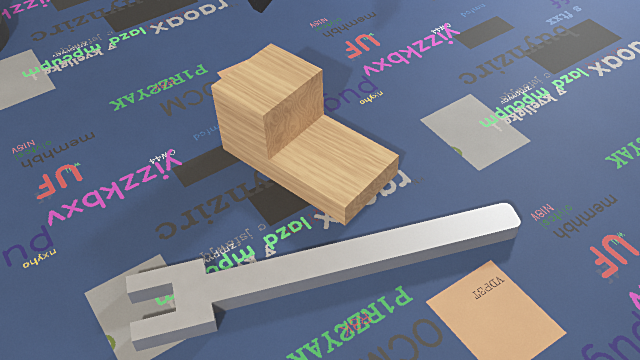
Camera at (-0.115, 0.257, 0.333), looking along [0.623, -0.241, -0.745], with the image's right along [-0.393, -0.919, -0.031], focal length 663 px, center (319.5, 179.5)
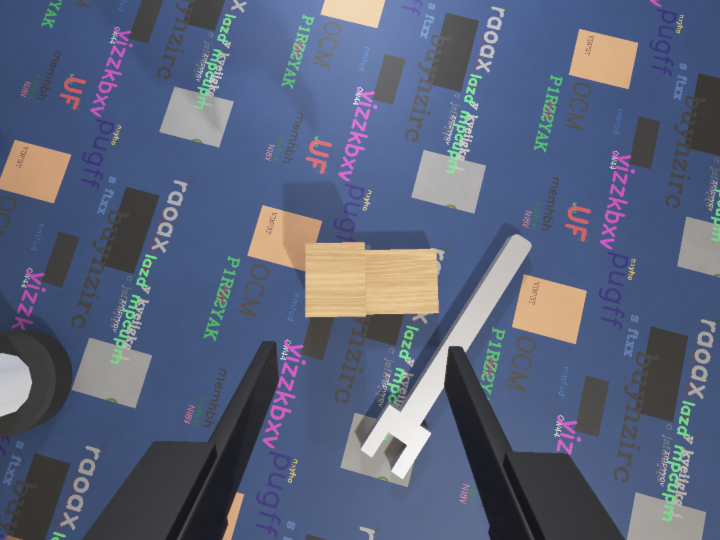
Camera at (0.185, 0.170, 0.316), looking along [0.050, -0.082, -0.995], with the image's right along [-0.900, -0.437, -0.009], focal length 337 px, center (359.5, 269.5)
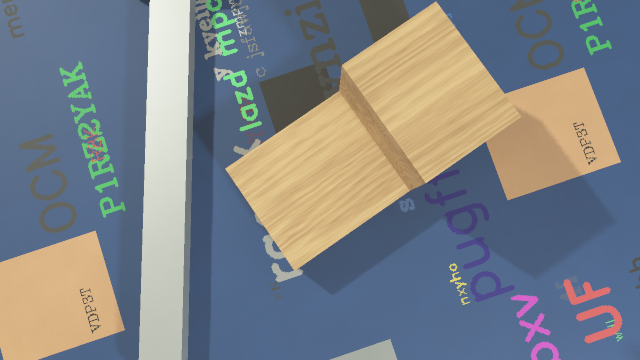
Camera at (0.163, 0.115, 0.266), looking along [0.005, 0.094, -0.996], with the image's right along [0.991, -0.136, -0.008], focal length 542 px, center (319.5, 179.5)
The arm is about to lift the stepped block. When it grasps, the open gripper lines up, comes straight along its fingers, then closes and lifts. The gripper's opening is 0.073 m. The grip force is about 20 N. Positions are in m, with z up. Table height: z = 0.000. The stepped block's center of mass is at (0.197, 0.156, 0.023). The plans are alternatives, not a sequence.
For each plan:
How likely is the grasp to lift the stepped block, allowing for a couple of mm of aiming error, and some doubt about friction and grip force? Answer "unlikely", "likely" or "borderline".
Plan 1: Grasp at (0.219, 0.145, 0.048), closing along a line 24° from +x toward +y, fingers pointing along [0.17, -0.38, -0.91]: likely
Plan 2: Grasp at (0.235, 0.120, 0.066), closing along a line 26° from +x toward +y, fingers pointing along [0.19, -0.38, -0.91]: unlikely
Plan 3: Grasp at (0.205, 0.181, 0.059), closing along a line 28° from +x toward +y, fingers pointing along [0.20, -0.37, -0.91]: borderline
